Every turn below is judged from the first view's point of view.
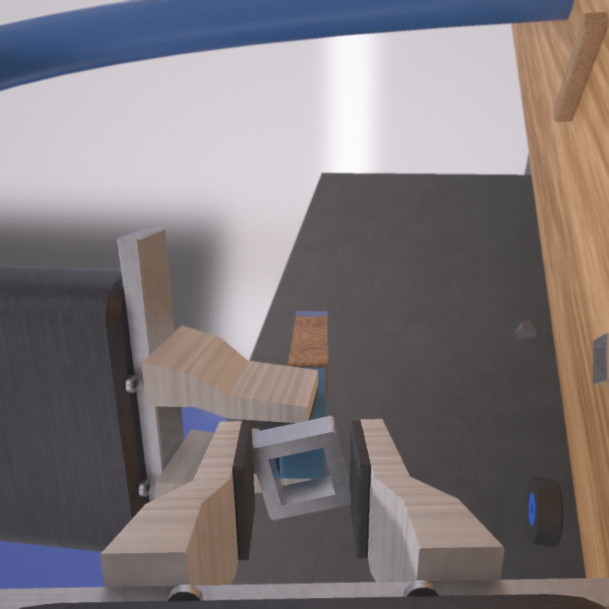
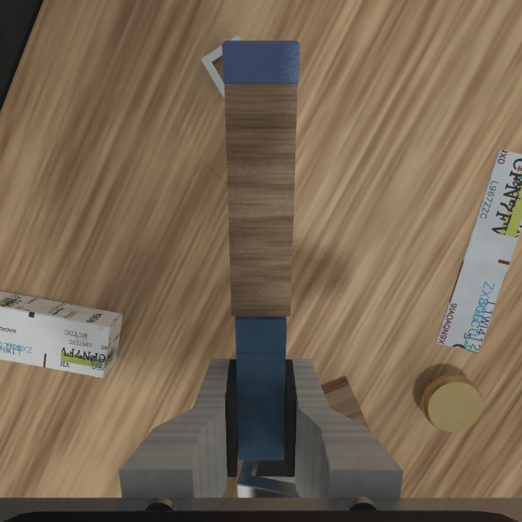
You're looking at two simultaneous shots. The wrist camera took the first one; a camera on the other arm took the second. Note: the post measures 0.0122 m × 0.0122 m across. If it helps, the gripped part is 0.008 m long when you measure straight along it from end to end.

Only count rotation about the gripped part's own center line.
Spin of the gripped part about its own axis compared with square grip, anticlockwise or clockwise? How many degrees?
12 degrees anticlockwise
